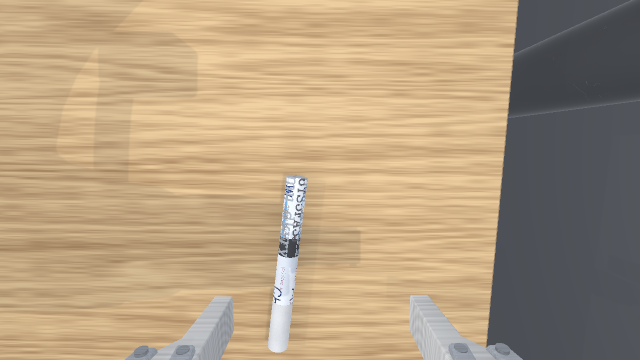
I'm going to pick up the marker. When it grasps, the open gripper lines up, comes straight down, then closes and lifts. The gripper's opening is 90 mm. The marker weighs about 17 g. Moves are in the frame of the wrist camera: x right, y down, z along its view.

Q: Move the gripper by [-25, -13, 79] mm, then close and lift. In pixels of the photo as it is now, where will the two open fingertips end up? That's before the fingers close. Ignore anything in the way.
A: [232, 250] and [346, 249]

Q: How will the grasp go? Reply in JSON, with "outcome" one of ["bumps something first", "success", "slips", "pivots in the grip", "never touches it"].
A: {"outcome": "success"}
